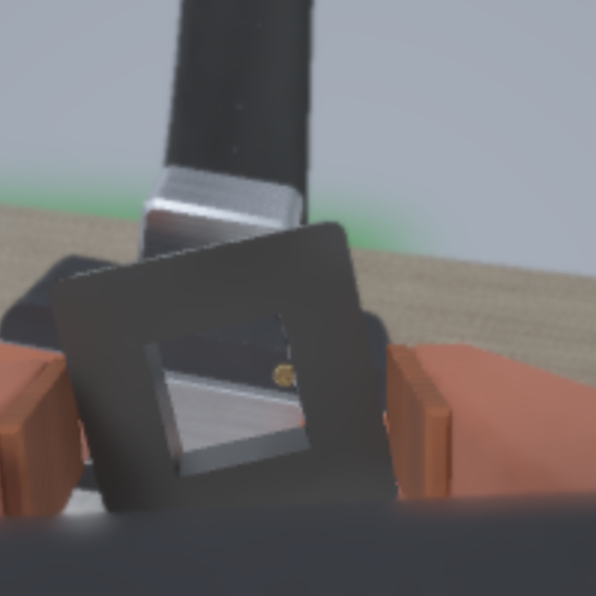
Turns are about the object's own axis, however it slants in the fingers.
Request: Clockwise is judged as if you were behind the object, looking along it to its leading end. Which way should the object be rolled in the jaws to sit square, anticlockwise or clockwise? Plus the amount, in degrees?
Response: clockwise, 10°

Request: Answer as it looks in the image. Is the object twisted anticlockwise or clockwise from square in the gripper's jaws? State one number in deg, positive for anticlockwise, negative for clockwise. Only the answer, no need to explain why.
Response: 10
